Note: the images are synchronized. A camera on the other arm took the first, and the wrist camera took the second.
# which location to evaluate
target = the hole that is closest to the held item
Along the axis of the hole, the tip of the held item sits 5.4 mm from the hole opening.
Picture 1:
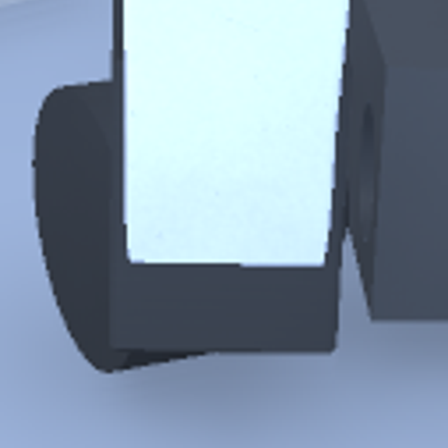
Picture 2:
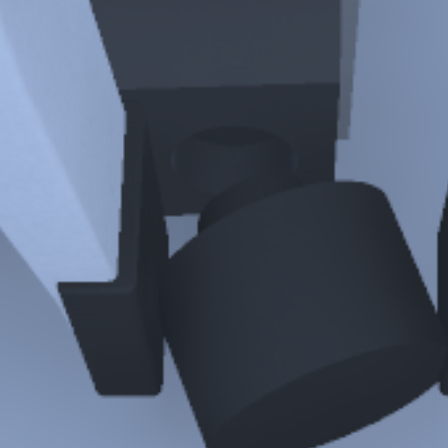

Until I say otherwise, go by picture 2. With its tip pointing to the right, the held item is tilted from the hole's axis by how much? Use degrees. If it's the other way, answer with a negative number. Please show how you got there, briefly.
Tip at (249, 205)
30 mm back along its center line: (329, 404)
If it were straight, that would be at (243, 415)
The difference has a component of 85.6 px to the right
At about 7.78 px/mm, that's 85.6 / 7.78 = 11.0 mm
Its rear end leans asin(11.0 / 30) = 22° that way, so its tip points to the left
Answer: -22
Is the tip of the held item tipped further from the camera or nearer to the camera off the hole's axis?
nearer
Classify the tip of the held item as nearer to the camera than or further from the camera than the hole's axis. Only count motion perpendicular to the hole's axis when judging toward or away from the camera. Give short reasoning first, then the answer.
Picture 2: tip at (249, 205), hole at (233, 162)
Picture 1: tip at (322, 191), hole at (366, 171)
Let g be the gap along the axis, d the offset away from picture 2's camera, and s the offset to the right in picture 2
s ≈ 2.3 mm
In picture 2 it looks 5.5 mm out along the axis: 0.85 g + 0.52 d = 5.5
In picture 1 it looks 2.4 mm across the axis (down is positive): 0.93 d + 0.38 s = 2.4
Solving: g = 5.5 mm, d = 1.6 mm
Answer: further
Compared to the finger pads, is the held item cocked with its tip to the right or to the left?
left
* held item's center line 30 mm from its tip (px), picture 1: (85, 230)
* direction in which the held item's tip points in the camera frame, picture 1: [0.90, -0.19, 0.39]
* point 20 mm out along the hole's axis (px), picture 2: (229, 299)
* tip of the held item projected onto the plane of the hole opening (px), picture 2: (250, 169)
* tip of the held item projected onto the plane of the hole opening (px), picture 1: (367, 191)
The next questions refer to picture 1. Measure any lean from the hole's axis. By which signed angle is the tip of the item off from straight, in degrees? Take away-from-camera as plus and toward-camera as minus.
+19°
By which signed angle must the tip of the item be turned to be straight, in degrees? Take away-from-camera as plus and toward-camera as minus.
-19°
